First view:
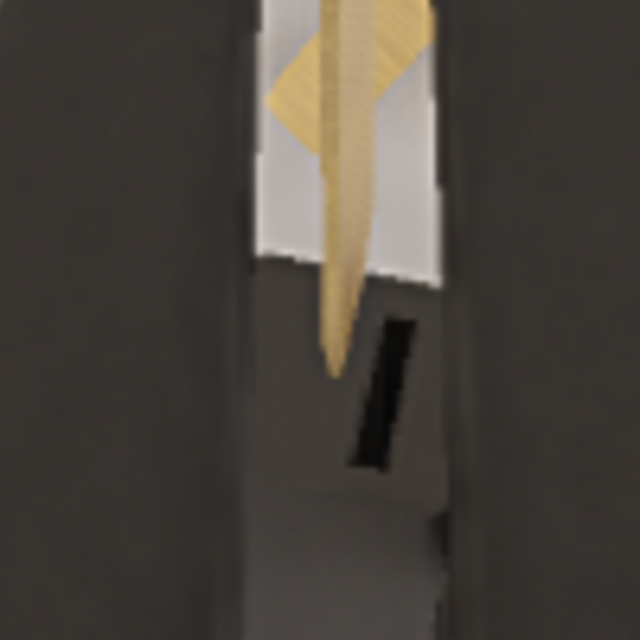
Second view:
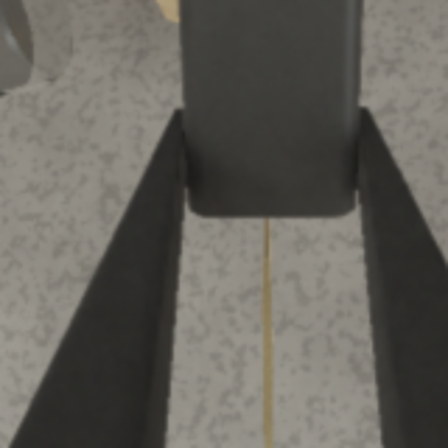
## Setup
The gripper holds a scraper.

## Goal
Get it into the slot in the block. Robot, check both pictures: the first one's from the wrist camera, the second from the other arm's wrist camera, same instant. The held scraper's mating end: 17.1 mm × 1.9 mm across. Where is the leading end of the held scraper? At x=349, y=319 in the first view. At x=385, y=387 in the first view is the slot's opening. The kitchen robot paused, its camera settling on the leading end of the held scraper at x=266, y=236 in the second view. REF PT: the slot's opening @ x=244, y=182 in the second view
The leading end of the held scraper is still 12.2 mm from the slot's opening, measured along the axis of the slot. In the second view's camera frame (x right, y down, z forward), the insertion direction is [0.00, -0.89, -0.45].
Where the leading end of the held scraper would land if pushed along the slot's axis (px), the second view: x=266, y=182
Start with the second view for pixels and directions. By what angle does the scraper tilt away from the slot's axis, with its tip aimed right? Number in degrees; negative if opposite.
0
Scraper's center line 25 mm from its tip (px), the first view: x=348, y=185
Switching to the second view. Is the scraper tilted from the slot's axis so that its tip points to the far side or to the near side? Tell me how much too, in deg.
0 degrees
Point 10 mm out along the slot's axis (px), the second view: x=245, y=226
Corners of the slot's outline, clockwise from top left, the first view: x=385, y=311, x=415, y=317, x=384, y=466, x=352, y=460
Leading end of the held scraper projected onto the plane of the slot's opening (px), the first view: x=349, y=380
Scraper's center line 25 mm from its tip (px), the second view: x=267, y=338
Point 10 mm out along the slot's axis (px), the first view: x=385, y=337
